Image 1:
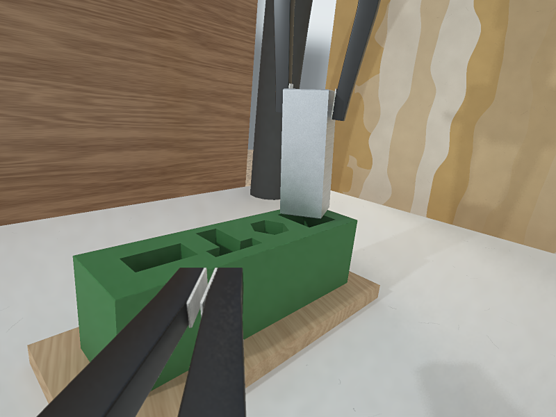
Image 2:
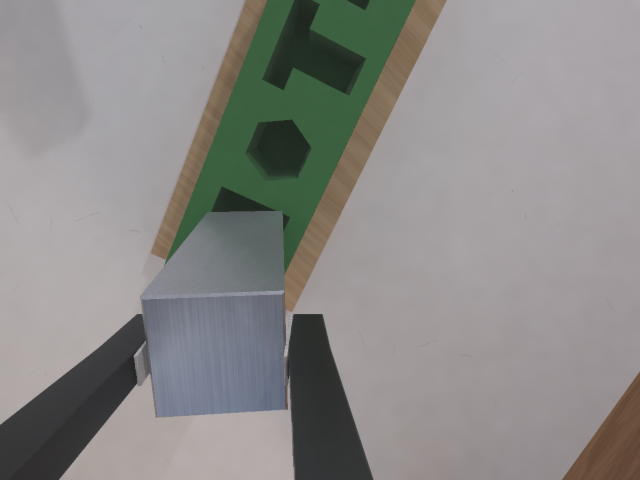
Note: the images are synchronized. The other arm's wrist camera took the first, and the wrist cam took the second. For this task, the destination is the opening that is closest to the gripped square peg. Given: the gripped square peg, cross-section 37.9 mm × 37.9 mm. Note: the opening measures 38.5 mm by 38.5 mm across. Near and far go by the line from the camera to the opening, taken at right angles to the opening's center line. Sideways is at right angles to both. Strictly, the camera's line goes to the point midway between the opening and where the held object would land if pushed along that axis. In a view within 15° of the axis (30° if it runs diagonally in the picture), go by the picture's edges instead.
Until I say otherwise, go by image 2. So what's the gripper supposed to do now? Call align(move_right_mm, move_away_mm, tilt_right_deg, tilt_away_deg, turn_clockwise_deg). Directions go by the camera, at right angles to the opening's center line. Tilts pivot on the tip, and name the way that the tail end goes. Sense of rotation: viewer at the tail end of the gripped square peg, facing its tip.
align(-5.4, -3.4, -3, 3, 25)
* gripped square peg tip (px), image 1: [305, 210]
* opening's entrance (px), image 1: [306, 217]
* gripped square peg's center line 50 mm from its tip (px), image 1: [308, 157]
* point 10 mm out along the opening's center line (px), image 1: [307, 206]
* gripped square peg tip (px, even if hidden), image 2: [247, 246]
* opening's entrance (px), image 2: [242, 234]
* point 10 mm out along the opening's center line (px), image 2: [239, 239]
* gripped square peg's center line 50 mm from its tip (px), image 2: [238, 281]
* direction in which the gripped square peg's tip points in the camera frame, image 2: [-0.09, -0.27, 0.96]
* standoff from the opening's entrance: 4.1 mm
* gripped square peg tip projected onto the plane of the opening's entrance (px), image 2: [248, 244]
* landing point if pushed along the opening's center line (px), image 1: [305, 214]
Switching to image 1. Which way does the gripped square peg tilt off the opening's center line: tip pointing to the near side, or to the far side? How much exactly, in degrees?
0°
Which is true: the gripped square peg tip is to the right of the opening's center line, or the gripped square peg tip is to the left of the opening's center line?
left
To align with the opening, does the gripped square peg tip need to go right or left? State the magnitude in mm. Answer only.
right, 1.7 mm
